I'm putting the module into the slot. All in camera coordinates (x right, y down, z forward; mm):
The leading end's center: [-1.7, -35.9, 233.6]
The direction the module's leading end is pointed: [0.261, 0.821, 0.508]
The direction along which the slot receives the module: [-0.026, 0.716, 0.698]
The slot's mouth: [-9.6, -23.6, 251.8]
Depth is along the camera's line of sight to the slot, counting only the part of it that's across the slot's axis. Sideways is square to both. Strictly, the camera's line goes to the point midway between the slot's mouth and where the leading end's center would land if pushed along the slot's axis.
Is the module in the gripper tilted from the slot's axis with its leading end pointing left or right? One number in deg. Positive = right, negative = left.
16
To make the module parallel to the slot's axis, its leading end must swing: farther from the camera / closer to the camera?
Farther
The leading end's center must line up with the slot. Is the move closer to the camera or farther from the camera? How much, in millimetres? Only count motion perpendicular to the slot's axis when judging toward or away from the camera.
4.5 mm farther
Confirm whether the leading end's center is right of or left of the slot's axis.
Right
